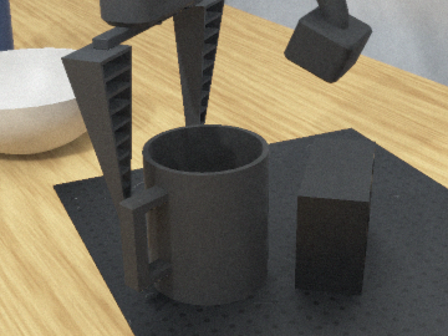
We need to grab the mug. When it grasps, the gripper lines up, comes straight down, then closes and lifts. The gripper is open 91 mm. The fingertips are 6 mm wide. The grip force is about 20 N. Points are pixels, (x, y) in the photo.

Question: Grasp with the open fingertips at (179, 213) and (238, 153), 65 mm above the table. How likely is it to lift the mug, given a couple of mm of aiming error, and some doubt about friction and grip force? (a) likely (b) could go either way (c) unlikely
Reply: a
